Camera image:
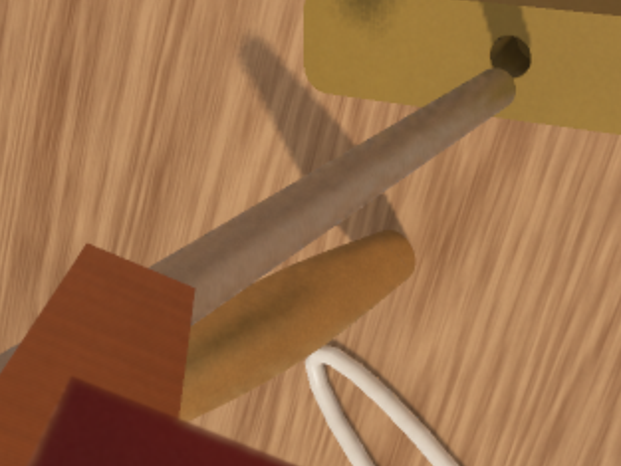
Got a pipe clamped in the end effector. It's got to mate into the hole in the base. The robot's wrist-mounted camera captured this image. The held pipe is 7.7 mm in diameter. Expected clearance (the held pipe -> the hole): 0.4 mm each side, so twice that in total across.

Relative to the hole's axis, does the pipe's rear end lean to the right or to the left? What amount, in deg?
Right, 1°
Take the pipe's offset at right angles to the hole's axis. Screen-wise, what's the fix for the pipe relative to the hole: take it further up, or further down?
Take it further up on the screen.
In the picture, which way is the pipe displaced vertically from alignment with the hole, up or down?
Down
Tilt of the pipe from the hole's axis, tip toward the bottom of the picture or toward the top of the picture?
Down
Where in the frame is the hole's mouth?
[510, 57]
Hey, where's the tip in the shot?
[495, 88]
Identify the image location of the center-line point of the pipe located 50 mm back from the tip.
[379, 162]
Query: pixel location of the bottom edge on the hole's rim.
[509, 78]
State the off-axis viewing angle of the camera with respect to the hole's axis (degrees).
24°
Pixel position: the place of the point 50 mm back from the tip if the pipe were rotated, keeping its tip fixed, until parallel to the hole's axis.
[375, 170]
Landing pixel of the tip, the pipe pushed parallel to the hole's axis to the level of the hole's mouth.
[521, 71]
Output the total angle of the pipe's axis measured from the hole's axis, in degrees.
2°
